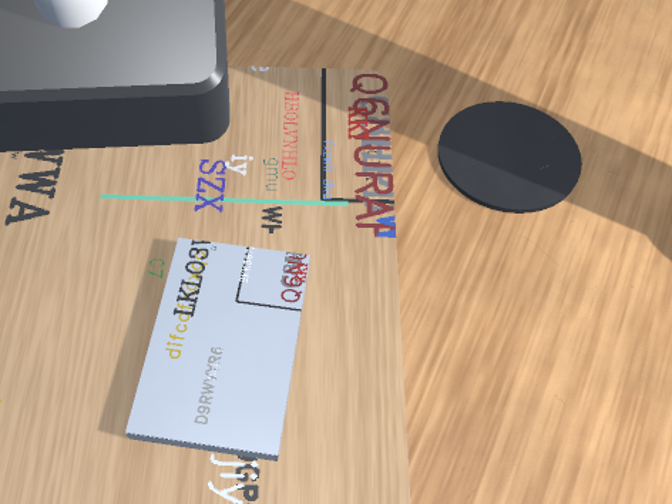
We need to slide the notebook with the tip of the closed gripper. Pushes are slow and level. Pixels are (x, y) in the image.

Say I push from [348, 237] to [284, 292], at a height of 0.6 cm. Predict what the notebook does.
It slides, and turns counterclockwise by about 10° (seen from above).
